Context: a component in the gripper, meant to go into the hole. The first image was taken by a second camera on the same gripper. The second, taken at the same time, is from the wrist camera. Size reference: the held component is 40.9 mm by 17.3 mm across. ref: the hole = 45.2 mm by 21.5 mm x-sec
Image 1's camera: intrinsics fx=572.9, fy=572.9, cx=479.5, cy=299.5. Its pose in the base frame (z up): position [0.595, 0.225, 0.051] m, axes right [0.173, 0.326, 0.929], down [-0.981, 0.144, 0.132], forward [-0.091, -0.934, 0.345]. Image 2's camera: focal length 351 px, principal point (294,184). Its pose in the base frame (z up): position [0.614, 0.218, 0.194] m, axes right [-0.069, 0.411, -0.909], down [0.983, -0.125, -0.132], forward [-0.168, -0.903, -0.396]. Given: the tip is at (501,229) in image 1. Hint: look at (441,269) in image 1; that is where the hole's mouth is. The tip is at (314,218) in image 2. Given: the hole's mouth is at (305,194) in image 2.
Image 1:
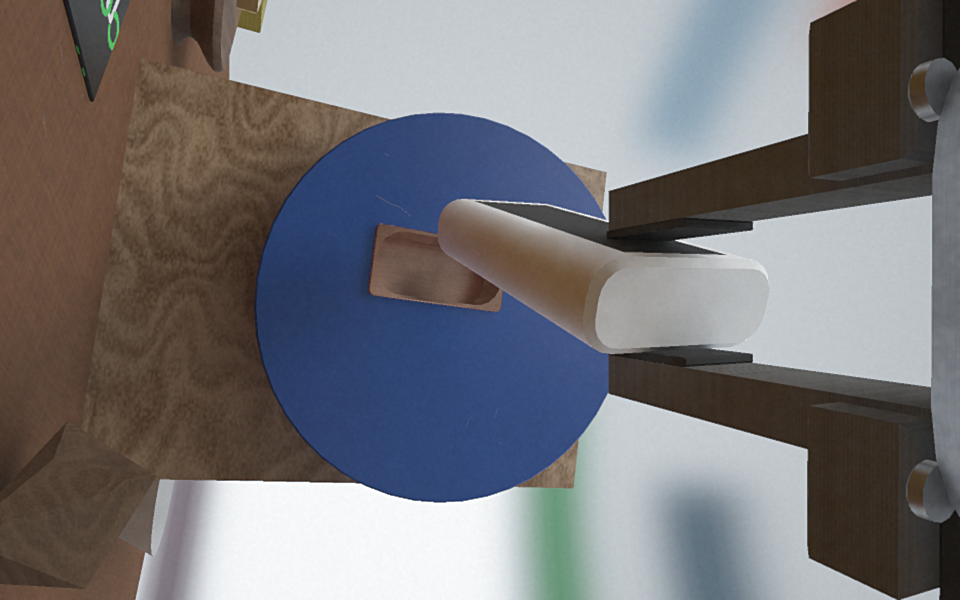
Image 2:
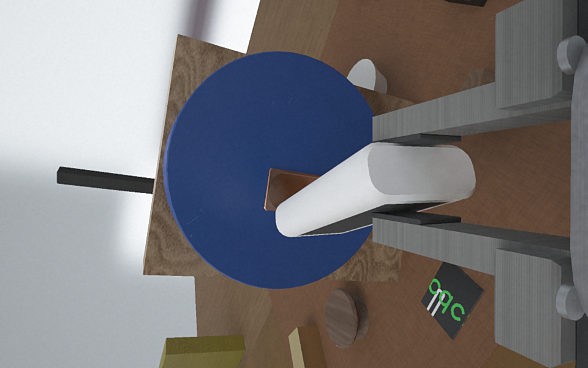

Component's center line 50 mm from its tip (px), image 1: (591,267)
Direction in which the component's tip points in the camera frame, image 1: [-0.37, -0.28, 0.89]
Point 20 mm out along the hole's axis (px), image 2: (321,196)
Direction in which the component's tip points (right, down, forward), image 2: [-0.34, 0.26, 0.90]
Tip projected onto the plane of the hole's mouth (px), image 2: (290,211)
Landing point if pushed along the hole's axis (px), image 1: (467,241)
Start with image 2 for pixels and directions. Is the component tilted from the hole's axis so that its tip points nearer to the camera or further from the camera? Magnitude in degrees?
Further, 6°
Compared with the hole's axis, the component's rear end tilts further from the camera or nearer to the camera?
Nearer
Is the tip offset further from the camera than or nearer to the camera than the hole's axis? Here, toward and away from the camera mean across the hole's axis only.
Nearer
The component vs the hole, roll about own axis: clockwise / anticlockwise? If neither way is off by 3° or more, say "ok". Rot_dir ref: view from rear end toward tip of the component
Anticlockwise
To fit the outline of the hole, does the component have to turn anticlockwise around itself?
No
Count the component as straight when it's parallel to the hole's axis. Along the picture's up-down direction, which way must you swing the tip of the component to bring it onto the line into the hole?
Upward
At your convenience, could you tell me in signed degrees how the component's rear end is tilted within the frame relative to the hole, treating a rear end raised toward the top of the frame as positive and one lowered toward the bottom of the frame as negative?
+16°
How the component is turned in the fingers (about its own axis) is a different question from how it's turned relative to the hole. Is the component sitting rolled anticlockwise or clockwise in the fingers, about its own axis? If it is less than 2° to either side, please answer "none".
none
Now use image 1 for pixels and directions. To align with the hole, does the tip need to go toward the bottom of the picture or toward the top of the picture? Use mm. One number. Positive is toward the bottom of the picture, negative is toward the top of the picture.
6.6
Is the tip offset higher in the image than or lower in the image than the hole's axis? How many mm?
Higher, 6.6 mm
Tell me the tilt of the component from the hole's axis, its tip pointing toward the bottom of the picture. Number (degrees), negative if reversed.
-17
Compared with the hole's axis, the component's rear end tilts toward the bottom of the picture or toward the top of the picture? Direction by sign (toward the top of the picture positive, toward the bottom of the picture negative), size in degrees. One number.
-17
